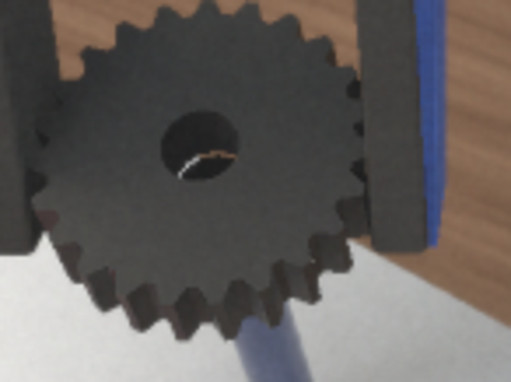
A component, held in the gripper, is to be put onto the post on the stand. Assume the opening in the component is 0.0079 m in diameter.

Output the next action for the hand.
It's lined up and straight, so push it straight on.
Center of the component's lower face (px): [214, 186]
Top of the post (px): [213, 188]
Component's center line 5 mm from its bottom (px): [206, 162]
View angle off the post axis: 30 deg
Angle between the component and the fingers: 33 deg
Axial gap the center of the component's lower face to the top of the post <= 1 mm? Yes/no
Yes
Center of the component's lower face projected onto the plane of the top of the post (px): [214, 187]
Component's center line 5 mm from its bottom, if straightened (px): [205, 162]
